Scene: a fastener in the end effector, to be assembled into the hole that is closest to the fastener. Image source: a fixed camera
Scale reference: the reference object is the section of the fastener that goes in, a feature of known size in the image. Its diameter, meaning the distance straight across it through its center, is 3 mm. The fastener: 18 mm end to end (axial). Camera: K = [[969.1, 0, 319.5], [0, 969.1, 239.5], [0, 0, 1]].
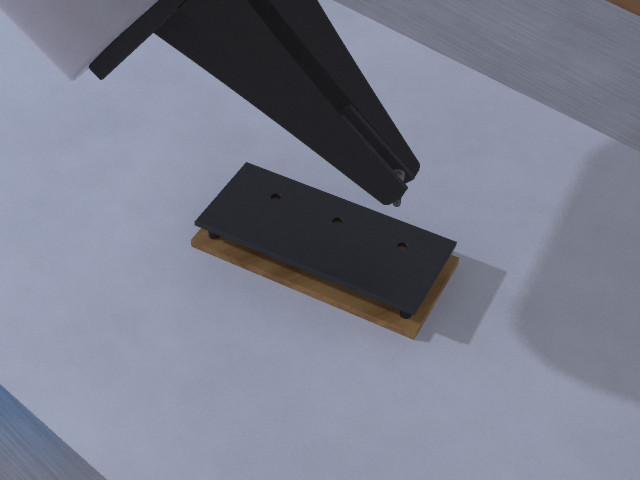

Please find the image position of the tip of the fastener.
(396, 204)

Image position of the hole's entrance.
(402, 245)

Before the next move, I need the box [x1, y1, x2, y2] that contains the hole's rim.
[397, 242, 407, 249]

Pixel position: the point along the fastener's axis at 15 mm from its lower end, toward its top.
(398, 178)

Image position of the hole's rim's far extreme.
(402, 242)

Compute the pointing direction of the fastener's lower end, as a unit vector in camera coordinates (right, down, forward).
[0.03, 0.60, 0.80]

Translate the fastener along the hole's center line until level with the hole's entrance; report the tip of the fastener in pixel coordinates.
(392, 246)

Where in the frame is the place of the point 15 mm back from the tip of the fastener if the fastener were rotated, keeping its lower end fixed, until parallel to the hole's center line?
(399, 175)

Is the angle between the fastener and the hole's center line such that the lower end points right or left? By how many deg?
Right, 2 degrees

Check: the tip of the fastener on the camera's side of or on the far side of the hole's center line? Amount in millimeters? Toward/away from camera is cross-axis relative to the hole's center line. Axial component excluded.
Camera's side, 1 mm

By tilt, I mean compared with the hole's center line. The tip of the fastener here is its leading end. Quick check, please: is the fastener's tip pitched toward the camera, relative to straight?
No

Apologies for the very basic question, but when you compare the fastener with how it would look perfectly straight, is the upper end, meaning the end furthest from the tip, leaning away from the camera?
No
